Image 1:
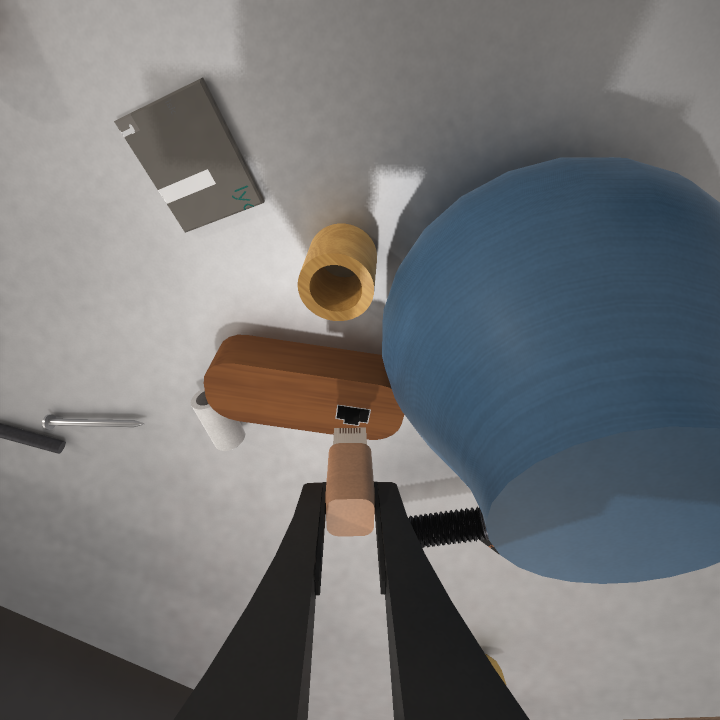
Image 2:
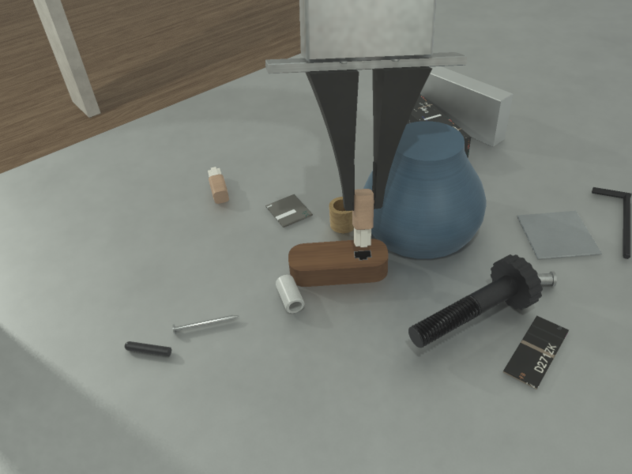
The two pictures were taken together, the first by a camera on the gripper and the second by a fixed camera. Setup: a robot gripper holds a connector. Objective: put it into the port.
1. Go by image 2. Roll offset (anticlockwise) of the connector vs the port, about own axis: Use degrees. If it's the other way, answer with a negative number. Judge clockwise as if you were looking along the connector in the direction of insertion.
8
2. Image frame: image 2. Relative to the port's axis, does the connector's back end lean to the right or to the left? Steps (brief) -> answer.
Tip at [362, 244]
30 mm back along its center line: [363, 207]
If it were straight, that would be at [361, 213]
The difference has a component of 1.2 px to the right
At about 1.38 px/mm, that's 1.2 / 1.38 = 0.9 mm
Its back end leans asin(0.9 / 30) = 2° that way, so its tip points to the left
So: Right
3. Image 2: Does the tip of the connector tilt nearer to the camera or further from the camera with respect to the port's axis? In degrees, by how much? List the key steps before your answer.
If it were straight, the connector would be seen about 47° from end-on
It's seen about 64° from end-on
Its back end leans 64 - 47 = 17° further from the camera, so its tip points nearer to the camera
So: Nearer, 17°
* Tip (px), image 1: [350, 435]
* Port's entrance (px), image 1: [352, 414]
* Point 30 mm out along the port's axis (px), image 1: [345, 479]
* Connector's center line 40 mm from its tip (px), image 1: [350, 513]
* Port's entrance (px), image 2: [362, 254]
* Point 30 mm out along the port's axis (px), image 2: [362, 225]
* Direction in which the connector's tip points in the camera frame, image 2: [0.02, 0.90, 0.43]
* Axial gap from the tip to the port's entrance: 10.7 mm
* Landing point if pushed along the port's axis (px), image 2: [362, 254]
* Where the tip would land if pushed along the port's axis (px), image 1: [352, 413]
